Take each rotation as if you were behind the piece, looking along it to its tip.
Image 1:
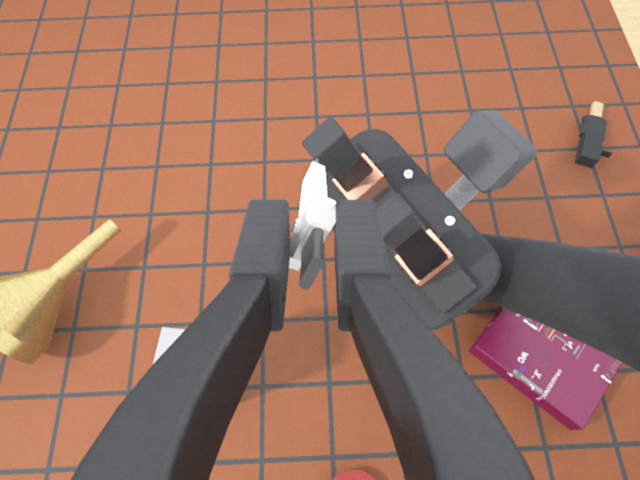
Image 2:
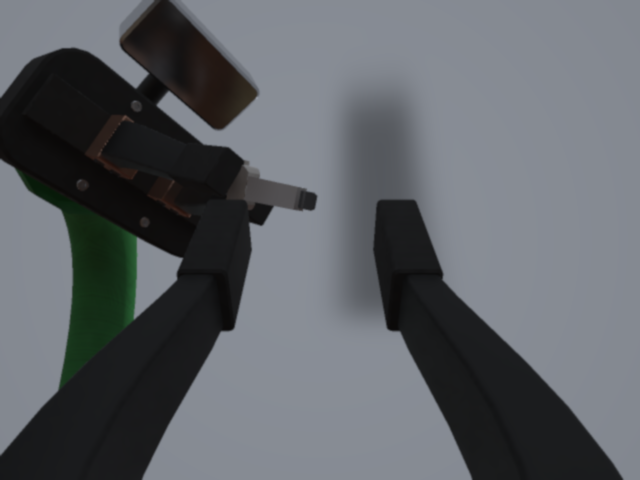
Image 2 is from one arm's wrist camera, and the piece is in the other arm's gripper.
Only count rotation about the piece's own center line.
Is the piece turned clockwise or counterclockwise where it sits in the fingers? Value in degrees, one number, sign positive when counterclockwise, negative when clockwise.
-24
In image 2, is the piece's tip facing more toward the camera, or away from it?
Toward
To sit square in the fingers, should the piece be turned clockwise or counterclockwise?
Counterclockwise
